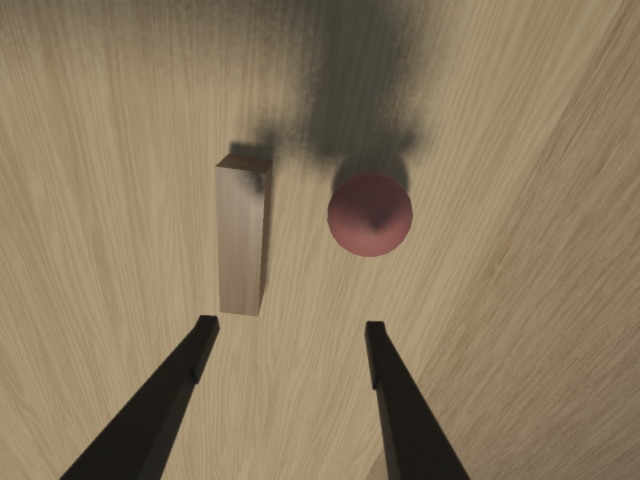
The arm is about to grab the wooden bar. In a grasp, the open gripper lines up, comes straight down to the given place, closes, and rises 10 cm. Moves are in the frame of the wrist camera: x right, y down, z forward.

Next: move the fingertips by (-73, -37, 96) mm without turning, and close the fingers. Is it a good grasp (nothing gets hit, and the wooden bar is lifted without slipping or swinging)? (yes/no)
no
